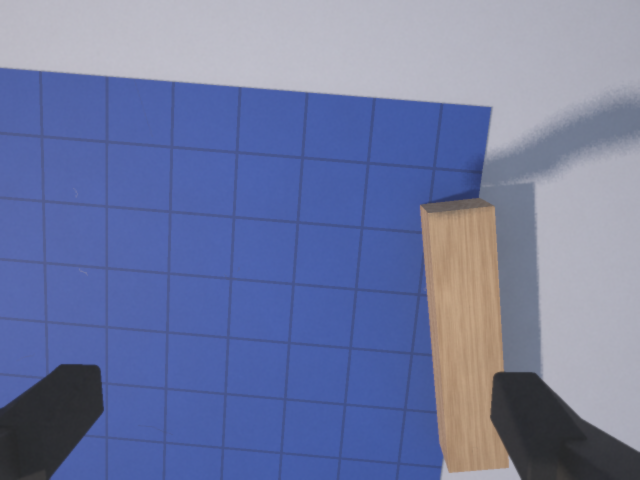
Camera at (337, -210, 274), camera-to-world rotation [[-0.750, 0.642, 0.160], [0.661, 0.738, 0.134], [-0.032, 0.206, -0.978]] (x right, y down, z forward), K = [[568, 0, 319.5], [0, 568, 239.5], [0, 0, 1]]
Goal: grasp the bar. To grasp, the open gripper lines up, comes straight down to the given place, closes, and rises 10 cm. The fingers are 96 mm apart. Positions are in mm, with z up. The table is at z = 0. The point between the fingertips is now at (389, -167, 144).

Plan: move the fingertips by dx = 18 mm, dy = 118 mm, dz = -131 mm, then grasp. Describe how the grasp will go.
It's held firmly, and lifts cleanly.
